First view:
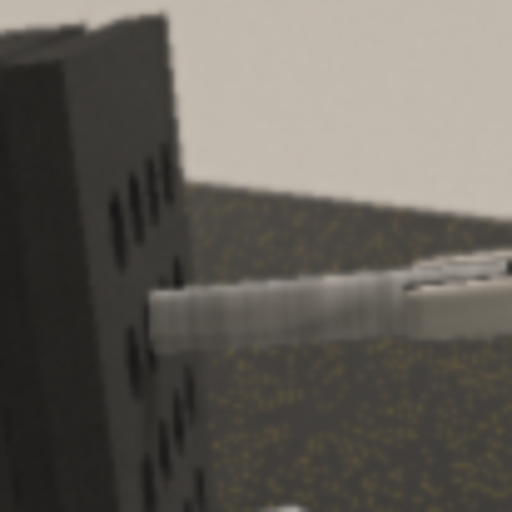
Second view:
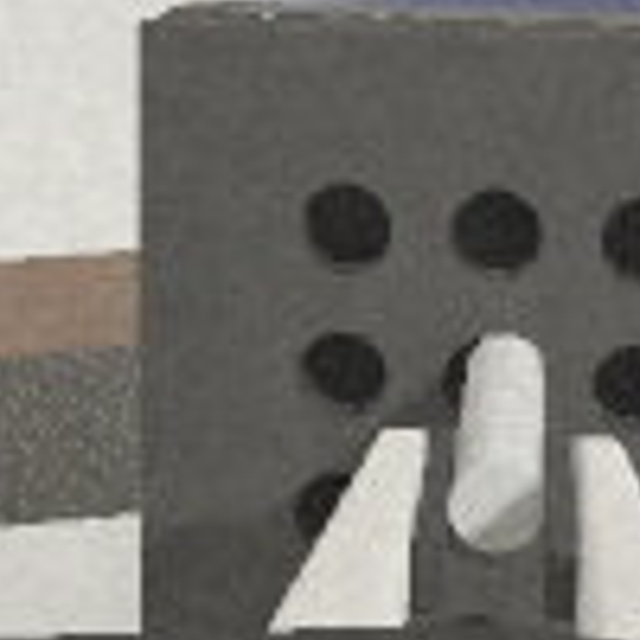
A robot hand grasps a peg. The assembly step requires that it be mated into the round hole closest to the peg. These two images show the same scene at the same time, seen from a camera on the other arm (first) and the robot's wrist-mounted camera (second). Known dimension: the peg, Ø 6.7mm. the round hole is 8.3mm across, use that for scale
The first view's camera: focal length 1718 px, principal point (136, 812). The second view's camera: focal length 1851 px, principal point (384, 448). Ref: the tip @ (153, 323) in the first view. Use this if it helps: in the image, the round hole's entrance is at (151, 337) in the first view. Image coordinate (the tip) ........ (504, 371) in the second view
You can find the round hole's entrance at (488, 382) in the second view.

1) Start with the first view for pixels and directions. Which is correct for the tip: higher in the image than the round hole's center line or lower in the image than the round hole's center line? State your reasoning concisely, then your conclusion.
Tip at (153, 323), round hole at (151, 337)
Gap along the axis ≈ 0.2 mm
Pushed straight in, it lands at (151, 323)
Its miss has a component of 13.6 px toward the top of the picture
Scale that way ≈ 9.35 px/mm
Offset = 13.6 / 9.35 = 1.5 mm
Answer: Higher
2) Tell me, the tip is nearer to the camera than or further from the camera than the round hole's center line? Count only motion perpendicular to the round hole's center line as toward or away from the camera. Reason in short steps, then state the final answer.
The first view: tip at (153, 323), round hole at (151, 337)
The second view: tip at (504, 371), round hole at (488, 382)
Let g be the gap along the axis, d the offset away from the first view's camera, and s the offset downward in the first view
s ≈ -1.5 mm
In the first view it looks 0.4 mm out along the axis: 0.99 g + 0.15 d = 0.4
In the second view it looks 1.4 mm across the axis (right is positive): 0.99 d - 0.17 s = 1.4
Solving: g = 0.2 mm, d = 1.2 mm
Answer: Further
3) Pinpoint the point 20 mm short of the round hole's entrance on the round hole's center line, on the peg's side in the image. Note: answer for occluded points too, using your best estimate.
(333, 320)
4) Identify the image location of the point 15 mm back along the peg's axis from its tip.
(289, 312)
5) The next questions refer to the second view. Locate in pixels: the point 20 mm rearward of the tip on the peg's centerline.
(501, 434)
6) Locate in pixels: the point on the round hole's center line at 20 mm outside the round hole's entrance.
(483, 445)
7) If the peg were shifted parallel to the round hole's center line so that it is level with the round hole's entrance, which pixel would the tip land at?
(504, 370)
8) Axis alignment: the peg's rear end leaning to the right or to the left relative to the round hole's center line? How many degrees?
0°
